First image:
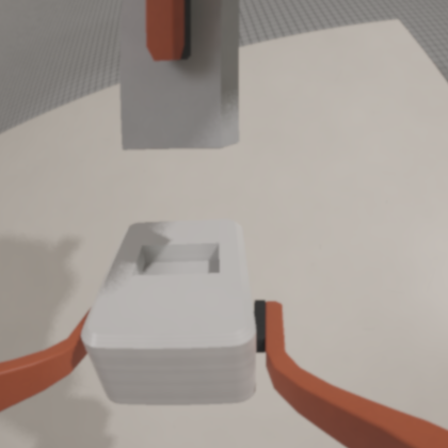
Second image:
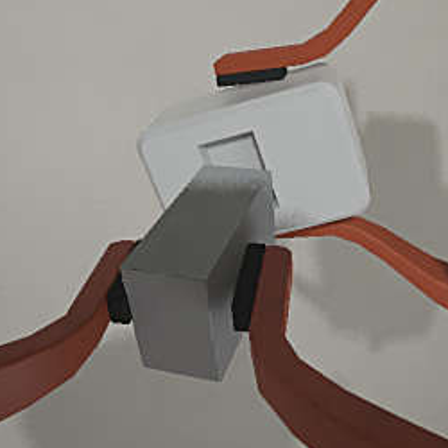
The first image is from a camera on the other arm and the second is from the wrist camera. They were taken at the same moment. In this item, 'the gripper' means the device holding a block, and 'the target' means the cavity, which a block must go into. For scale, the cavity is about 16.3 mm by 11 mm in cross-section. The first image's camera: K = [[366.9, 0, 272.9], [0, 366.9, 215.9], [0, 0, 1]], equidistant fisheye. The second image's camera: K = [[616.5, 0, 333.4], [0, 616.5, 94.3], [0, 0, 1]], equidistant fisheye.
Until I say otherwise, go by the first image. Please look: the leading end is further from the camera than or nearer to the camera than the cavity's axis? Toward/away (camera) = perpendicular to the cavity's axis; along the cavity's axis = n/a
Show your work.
The first image: leading end at (182, 145), cavity at (177, 258)
The second image: leading end at (241, 213), cavity at (239, 177)
Let g be the gap along the axis, d the offset away from the first image's camera, and s the offset to the right in the first image
s ≈ 2.5 mm
In the first image it looks 17.0 mm out along the axis: 0.85 g + 0.52 d - 0.01 s = 17.0
In the second image it looks 2.1 mm across the axis (right is positive): -0.71 d - 0.71 s = 2.1
Solving: g = 23.4 mm, d = -5.5 mm
So: nearer

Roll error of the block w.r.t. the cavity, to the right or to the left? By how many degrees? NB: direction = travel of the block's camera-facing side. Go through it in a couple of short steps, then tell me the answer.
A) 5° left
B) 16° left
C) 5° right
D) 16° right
Across its leading end, its midline runs from (138, 146) to (231, 145)
Matched to the cavity, that would run from (133, 148) to (232, 144)
So it's rolled about 16° to the left
So: B

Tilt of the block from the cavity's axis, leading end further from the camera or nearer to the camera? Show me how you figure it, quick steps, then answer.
If it were straight, the block would be seen about 76° from end-on
It's seen about 86° from end-on
Its back end leans 86 - 76 = 10° further from the camera, so its leading end points nearer to the camera
So: nearer

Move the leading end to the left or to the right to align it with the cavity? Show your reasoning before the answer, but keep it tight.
Leading end at (182, 145), cavity at (177, 258)
Gap along the axis ≈ 23.4 mm
Pushed straight in, it lands at (192, 272)
Its miss has a component of 13.4 px to the right
Scale that way ≈ 5.29 px/mm
Offset = 13.4 / 5.29 = 2.5 mm
So: left
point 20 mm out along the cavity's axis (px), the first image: (167, 158)
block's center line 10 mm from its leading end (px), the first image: (181, 81)
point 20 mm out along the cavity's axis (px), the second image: (220, 228)
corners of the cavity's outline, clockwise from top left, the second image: (197, 145), (252, 130), (279, 207), (226, 220)
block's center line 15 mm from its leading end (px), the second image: (206, 269)
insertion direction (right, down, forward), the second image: [0.01, -0.29, 0.96]
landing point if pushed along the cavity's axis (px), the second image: (259, 154)
